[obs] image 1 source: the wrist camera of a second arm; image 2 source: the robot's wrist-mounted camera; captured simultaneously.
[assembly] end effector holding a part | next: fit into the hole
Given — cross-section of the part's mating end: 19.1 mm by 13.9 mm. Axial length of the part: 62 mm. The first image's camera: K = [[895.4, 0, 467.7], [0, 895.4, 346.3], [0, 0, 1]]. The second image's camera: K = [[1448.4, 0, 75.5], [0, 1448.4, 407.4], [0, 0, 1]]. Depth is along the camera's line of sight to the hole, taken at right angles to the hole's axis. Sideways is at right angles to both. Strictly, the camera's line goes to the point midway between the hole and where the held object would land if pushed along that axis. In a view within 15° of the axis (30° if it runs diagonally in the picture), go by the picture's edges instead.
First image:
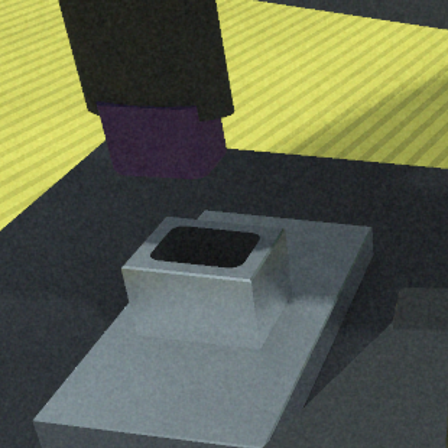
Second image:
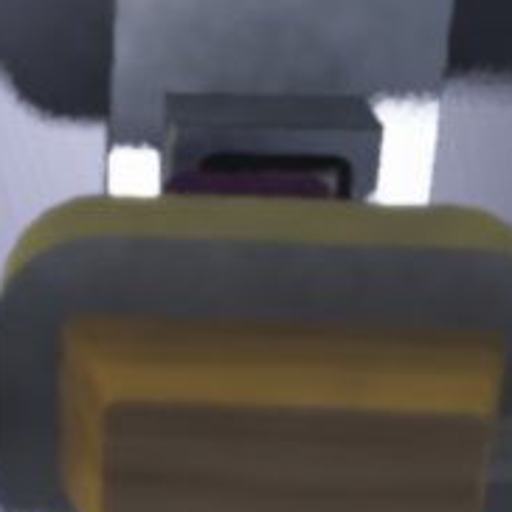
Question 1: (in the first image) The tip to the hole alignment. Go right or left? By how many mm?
3.7 mm right
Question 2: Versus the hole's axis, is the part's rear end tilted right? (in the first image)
no
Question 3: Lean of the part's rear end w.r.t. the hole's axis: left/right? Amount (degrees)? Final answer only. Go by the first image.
1.9 degrees left
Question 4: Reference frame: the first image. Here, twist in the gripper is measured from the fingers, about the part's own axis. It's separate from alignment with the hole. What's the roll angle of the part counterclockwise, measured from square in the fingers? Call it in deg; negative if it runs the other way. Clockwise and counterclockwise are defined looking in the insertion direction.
0.0
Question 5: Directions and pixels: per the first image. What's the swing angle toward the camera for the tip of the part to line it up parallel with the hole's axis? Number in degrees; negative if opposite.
-1.3
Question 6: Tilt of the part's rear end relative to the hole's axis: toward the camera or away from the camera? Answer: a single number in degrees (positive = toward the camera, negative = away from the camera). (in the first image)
-1.3
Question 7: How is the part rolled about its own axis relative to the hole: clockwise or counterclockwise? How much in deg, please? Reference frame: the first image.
0.0 degrees
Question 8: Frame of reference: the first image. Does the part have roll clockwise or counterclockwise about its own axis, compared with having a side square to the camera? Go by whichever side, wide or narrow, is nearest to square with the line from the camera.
clockwise
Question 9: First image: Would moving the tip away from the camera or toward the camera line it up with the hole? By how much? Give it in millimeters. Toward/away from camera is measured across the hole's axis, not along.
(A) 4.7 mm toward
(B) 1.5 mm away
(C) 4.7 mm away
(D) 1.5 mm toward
A
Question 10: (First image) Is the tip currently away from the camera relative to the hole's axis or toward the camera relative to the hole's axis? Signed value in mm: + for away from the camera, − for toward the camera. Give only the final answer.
4.7
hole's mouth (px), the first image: [206, 246]
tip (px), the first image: [172, 162]
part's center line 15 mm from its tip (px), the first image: [155, 87]
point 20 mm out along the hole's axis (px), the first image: [190, 155]
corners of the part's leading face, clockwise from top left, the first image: [112, 174], [143, 146], [228, 151], [203, 179]
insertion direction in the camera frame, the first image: [-0.03, 0.80, 0.60]
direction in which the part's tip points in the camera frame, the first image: [0.01, 0.81, 0.59]
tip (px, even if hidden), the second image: [243, 230]
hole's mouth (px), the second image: [272, 208]
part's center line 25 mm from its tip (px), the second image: [257, 308]
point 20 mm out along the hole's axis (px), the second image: [292, 261]
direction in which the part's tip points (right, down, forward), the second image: [0.05, -0.42, 0.91]
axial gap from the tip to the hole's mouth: 16.7 mm
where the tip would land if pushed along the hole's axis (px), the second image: [230, 188]
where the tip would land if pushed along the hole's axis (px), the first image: [185, 237]
